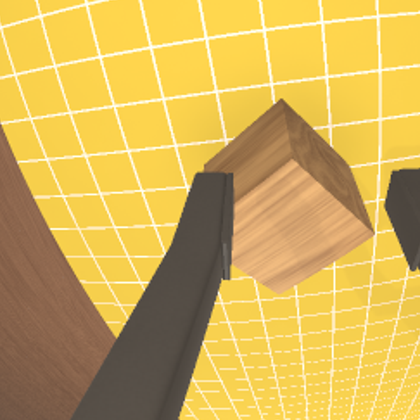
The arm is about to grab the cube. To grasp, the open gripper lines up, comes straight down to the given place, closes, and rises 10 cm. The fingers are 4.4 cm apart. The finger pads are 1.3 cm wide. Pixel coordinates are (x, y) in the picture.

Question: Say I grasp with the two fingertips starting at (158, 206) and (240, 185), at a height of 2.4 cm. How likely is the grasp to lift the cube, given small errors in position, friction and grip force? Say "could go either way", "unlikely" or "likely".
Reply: unlikely
